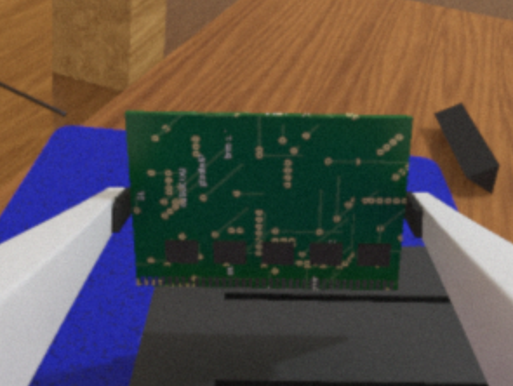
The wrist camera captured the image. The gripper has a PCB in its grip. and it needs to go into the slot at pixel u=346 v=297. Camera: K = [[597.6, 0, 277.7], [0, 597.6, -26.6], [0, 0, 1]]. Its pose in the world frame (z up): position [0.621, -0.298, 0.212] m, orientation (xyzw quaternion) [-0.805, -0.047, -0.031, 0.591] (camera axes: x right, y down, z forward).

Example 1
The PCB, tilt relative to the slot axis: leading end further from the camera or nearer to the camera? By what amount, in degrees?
nearer, 0.1°
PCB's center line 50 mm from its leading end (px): [268, 142]
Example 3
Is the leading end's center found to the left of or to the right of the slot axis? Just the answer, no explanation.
left
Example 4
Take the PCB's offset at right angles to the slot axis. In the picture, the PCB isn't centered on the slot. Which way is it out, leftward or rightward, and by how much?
Leftward, 24.8 mm
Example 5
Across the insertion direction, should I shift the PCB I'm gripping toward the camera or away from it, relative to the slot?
I should shift it away from the camera.
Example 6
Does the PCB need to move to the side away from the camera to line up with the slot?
Yes
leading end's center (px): [267, 286]
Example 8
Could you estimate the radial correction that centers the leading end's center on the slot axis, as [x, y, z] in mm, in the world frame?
[25.1, 10.5, 2.4]
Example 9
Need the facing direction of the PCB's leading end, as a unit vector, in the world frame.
[0.09, 0.00, -1.00]
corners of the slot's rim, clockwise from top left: [227, 292], [465, 296], [467, 302], [226, 298]
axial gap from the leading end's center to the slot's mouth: 13.7 mm
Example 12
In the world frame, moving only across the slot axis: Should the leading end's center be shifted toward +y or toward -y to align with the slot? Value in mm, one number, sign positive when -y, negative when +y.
-10.5
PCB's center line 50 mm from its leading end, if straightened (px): [268, 142]
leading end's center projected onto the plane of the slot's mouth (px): [266, 322]
